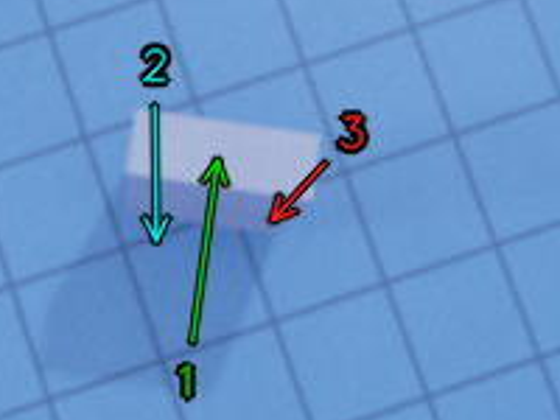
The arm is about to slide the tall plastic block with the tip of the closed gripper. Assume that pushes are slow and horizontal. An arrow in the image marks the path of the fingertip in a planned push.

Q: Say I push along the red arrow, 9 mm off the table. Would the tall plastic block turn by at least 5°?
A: Yes.
